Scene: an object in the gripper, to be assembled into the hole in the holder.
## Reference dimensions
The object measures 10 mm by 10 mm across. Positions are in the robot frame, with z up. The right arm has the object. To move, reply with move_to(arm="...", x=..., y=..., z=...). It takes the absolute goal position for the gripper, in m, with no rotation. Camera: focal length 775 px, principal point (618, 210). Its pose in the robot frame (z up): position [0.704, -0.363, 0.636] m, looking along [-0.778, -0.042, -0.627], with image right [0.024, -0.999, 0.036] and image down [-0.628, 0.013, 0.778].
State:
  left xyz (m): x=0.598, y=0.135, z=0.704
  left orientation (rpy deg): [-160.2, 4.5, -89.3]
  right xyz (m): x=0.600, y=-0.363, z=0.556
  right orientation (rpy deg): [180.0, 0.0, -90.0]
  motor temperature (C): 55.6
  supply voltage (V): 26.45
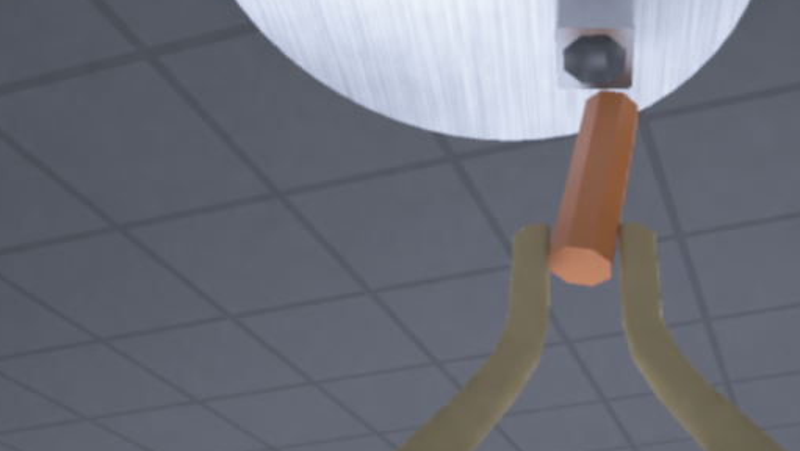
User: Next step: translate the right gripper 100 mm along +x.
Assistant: move_to(arm="right", x=0.700, y=-0.363, z=0.556)
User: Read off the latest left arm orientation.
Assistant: [-160.2, 4.5, -89.3]
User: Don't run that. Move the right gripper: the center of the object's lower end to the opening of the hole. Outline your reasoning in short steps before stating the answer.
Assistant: Now at x=0.600, y=-0.363, z=0.556
Move by x=0.010, y=0.003, z=-0.003
x: 0.600 + 0.010 = 0.610
y: -0.363 + 0.003 = -0.360
z: 0.556 - 0.003 = 0.553
Answer: move_to(arm="right", x=0.610, y=-0.360, z=0.553)
